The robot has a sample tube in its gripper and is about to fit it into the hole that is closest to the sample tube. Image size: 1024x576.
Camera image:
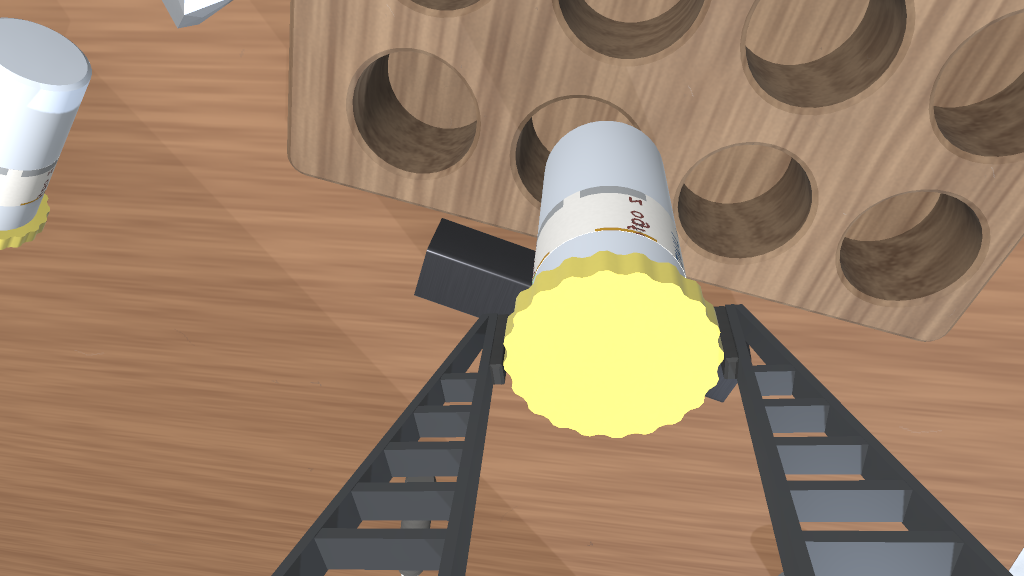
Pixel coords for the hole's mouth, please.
[578, 162]

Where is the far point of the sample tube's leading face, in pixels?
[595, 221]

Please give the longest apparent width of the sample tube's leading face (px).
107 px

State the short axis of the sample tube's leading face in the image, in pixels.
96 px

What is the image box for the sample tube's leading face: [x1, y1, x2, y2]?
[551, 125, 657, 221]

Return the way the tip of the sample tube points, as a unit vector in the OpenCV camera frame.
[0.09, -0.57, 0.82]

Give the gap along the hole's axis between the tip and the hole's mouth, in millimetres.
2.1 mm

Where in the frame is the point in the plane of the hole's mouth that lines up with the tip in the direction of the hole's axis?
[604, 171]

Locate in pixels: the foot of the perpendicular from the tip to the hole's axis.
[577, 165]

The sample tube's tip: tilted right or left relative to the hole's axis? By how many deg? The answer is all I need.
left, 4.1 degrees

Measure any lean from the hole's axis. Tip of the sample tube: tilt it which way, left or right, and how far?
4.1° to the right

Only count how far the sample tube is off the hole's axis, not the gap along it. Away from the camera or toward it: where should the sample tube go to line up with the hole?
Toward it

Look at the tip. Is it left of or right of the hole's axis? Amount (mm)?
right, 6.6 mm

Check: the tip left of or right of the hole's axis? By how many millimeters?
right, 6.6 mm

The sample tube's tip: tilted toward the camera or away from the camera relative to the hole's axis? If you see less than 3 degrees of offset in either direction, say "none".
none
